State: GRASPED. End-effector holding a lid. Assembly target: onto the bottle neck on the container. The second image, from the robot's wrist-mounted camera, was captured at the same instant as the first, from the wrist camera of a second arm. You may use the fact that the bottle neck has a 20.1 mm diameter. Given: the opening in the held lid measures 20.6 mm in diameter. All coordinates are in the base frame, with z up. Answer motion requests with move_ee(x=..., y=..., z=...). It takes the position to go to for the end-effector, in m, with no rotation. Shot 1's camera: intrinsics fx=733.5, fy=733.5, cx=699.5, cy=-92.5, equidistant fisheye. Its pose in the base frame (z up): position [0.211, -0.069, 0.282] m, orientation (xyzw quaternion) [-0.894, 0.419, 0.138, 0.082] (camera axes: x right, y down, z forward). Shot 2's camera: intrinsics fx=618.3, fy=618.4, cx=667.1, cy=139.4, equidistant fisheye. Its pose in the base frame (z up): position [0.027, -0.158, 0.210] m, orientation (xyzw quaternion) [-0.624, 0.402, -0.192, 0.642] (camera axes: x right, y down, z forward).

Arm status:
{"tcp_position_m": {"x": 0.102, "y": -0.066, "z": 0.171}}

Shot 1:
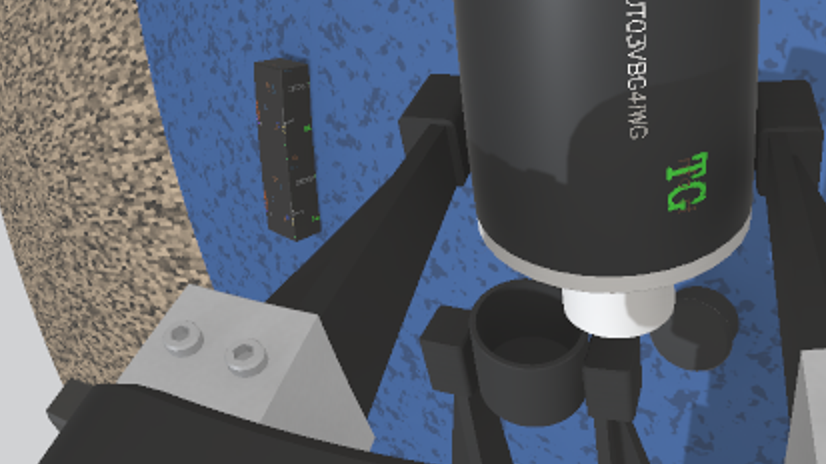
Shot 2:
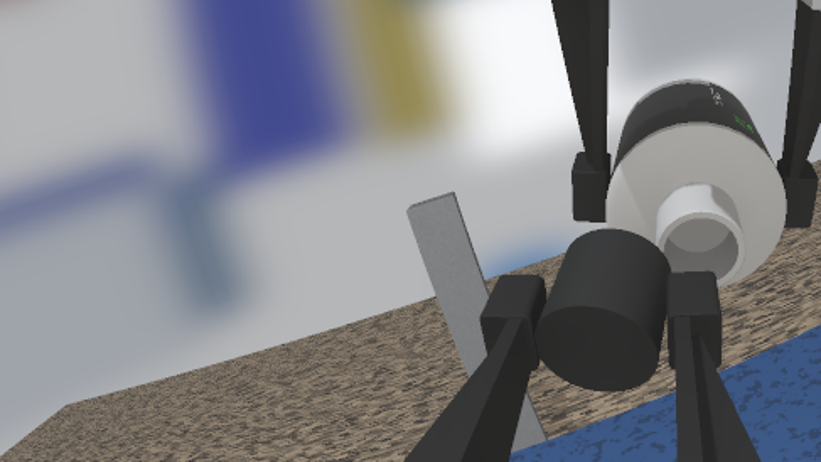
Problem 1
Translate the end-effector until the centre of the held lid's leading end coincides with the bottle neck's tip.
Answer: move_ee(x=0.119, y=-0.075, z=0.168)

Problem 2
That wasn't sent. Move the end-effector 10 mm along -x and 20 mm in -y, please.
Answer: move_ee(x=0.092, y=-0.086, z=0.171)
